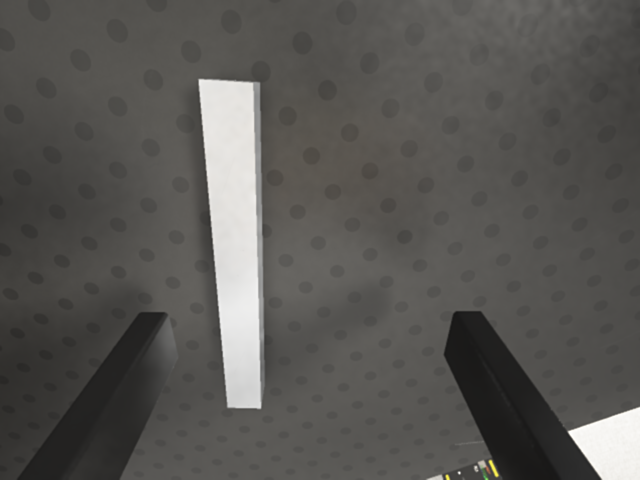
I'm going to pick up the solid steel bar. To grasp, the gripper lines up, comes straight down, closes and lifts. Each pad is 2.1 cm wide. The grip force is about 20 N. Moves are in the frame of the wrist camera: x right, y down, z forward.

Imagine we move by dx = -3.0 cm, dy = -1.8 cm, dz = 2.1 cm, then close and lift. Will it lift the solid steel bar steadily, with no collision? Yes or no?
Yes
